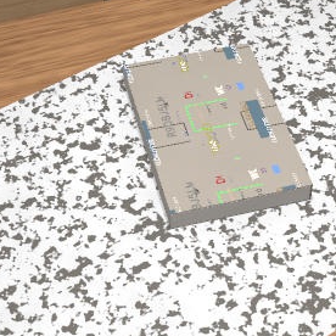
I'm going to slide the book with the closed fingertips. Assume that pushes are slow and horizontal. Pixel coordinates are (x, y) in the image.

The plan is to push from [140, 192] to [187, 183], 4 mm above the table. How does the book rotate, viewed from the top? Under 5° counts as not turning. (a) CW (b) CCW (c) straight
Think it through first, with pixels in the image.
In the image, it goes mostly right.
The center of mass is at [212, 129].
The push's line passes below the center of mass.
Pushing right, below the center of mass, turns it counterclockwise.
Answer: b
